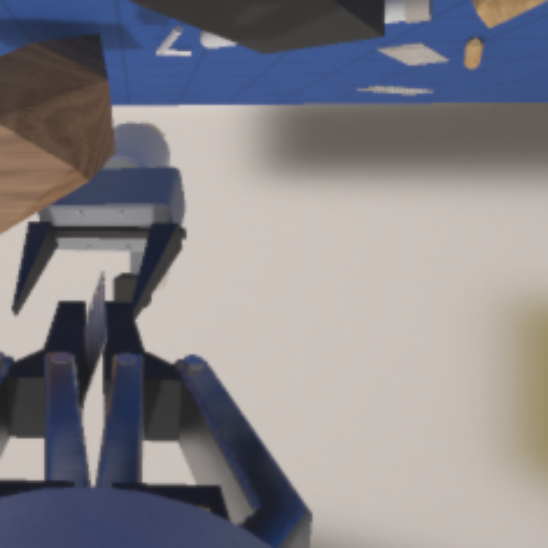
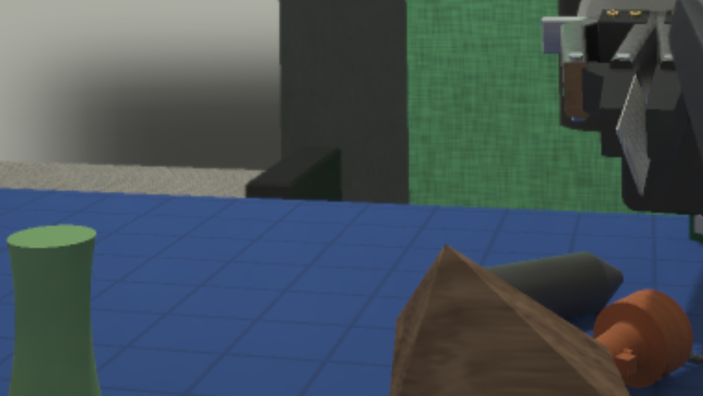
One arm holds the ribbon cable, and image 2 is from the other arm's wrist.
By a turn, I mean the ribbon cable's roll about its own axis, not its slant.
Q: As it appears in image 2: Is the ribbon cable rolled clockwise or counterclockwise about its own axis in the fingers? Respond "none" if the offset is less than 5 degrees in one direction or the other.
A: counterclockwise
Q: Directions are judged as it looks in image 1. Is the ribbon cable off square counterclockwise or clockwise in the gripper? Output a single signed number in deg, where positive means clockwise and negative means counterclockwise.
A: +18.2
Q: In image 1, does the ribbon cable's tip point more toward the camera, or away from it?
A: away
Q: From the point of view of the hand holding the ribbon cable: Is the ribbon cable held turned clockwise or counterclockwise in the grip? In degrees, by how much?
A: 18.2 degrees clockwise
